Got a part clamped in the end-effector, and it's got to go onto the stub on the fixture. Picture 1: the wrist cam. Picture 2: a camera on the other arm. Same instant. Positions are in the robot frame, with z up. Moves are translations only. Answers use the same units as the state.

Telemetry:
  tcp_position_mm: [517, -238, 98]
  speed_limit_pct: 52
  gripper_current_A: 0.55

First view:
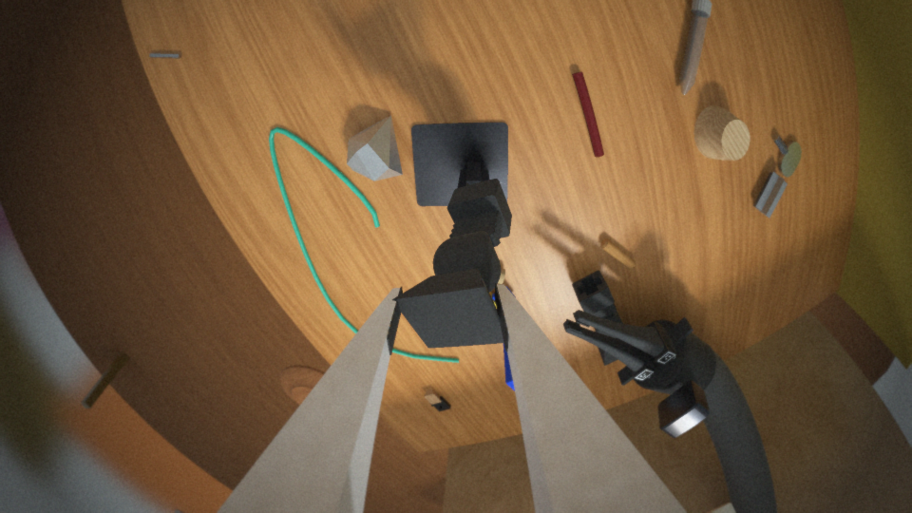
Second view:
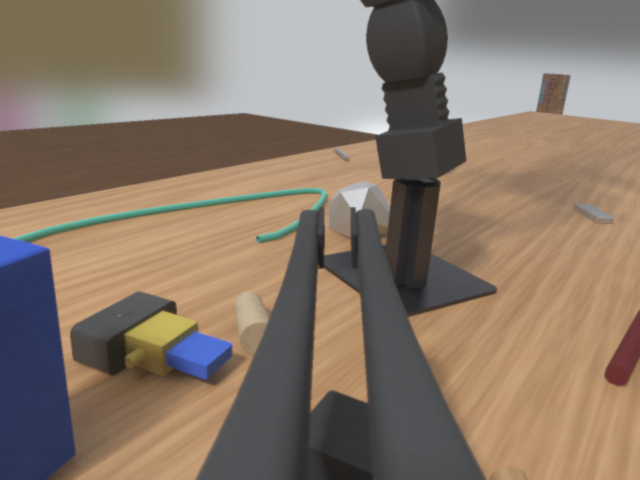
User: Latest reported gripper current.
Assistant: 0.55 A
